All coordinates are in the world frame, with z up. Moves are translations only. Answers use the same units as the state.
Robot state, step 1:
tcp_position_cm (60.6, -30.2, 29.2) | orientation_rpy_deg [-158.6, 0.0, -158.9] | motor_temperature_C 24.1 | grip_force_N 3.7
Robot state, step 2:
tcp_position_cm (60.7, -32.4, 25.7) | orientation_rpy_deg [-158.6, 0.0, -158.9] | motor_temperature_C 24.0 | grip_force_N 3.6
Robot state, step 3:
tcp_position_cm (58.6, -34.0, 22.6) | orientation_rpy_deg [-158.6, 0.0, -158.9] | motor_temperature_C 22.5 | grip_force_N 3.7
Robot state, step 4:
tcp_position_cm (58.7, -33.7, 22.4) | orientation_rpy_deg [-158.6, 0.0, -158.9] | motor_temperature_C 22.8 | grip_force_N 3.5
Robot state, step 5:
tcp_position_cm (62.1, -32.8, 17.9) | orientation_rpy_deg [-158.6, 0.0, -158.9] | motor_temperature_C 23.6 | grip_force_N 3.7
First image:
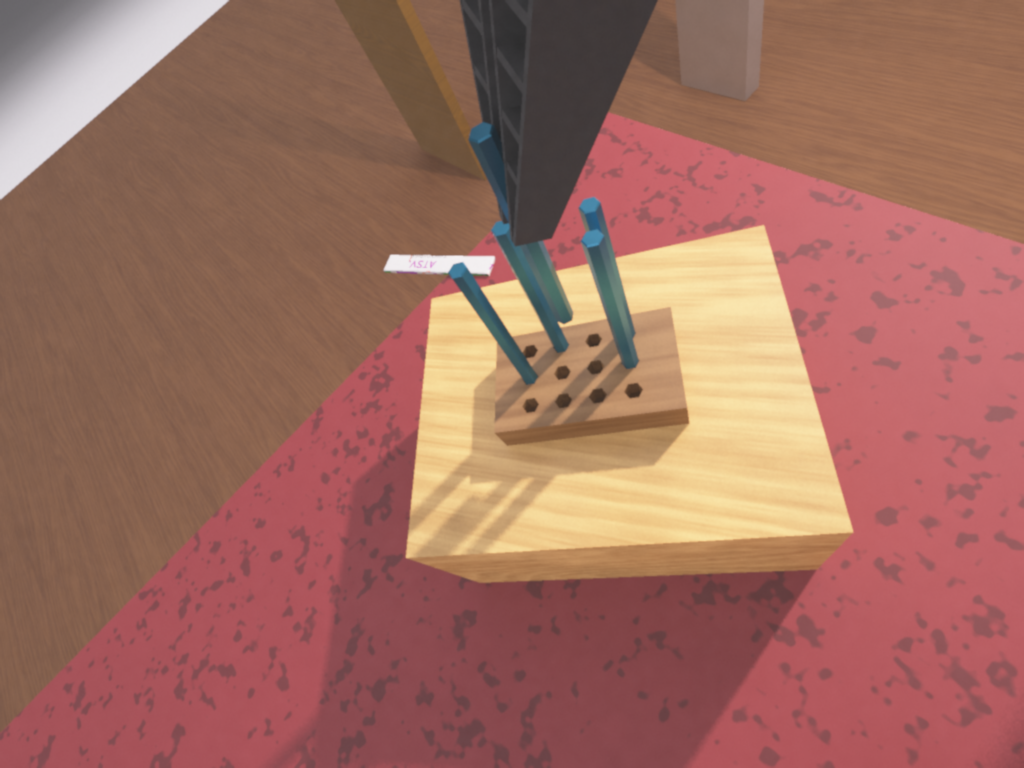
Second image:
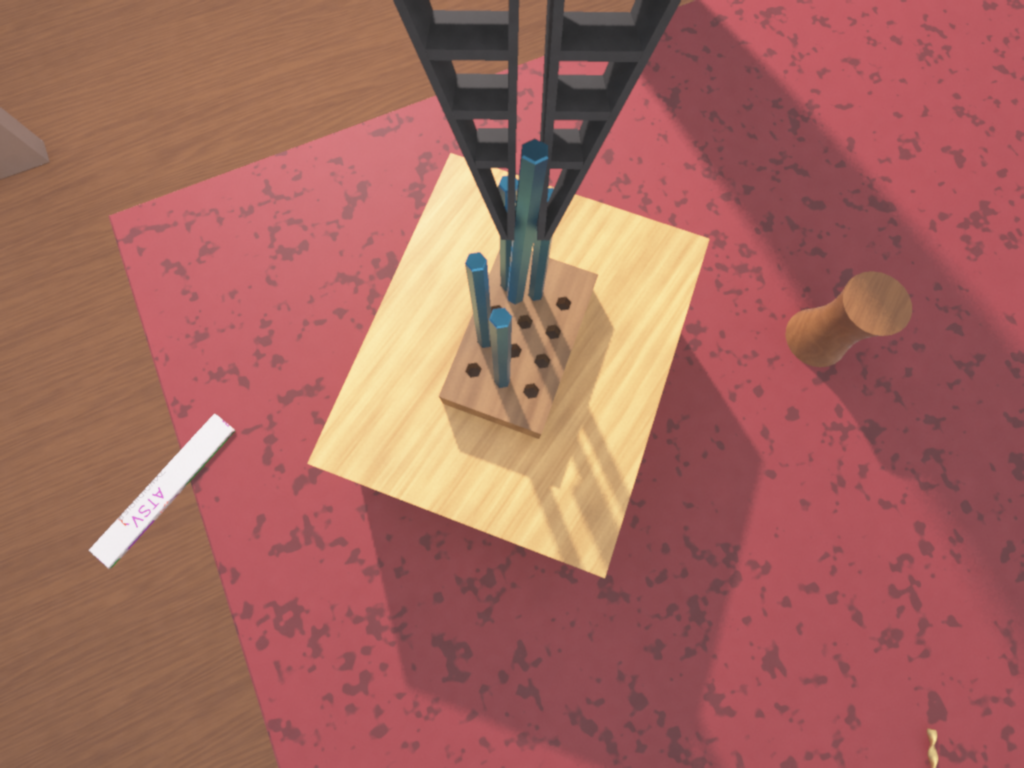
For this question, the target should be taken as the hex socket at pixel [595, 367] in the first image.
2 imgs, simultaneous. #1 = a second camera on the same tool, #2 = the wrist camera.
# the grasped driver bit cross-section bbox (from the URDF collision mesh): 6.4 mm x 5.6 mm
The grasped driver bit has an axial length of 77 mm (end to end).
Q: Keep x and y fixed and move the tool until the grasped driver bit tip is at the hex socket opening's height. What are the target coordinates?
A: (62.1, -32.8, 14.8)
